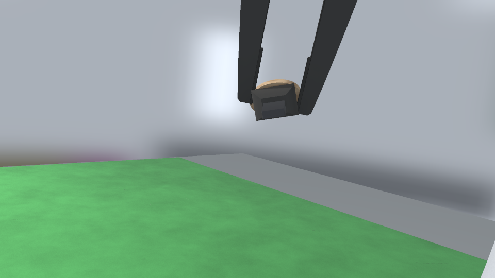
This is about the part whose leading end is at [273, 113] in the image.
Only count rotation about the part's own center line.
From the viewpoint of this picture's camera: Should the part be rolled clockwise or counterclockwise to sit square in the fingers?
clockwise
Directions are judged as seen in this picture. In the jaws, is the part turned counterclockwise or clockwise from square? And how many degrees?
counterclockwise, 21 degrees
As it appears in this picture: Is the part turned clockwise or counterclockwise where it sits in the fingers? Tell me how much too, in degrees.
counterclockwise, 21 degrees
